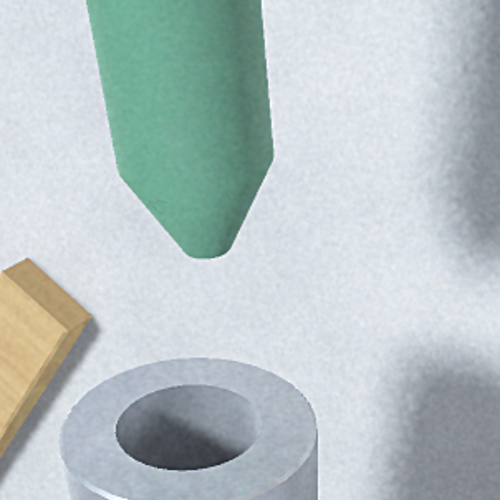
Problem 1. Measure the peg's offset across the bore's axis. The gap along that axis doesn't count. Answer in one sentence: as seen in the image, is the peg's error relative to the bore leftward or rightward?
Its error is rightward.
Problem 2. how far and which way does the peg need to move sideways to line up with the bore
3.7 mm left
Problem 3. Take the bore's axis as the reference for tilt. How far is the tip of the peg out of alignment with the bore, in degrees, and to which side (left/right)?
3.0 degrees, right
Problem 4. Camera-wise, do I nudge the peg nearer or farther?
nearer
